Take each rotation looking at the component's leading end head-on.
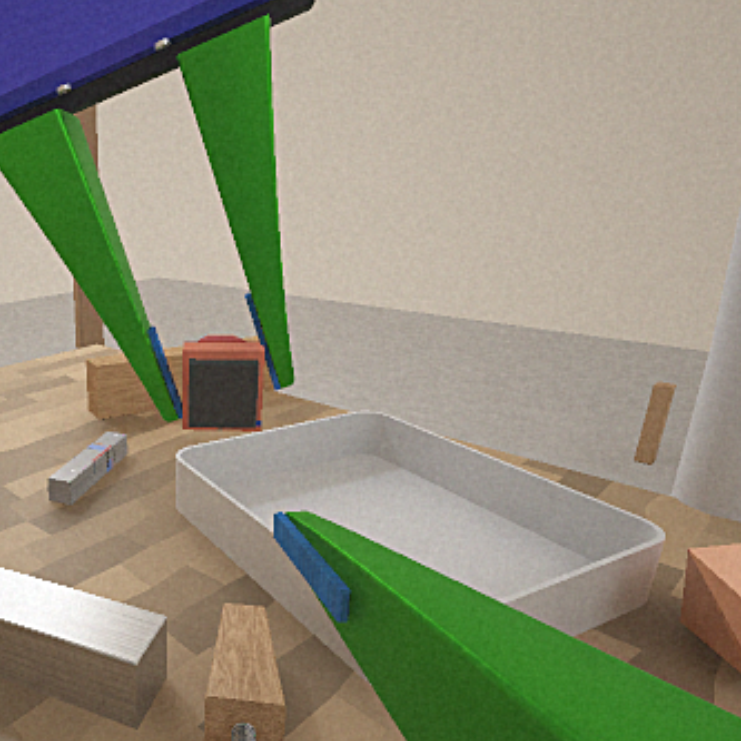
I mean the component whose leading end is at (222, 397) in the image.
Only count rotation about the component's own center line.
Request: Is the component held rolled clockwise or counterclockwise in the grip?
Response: Clockwise
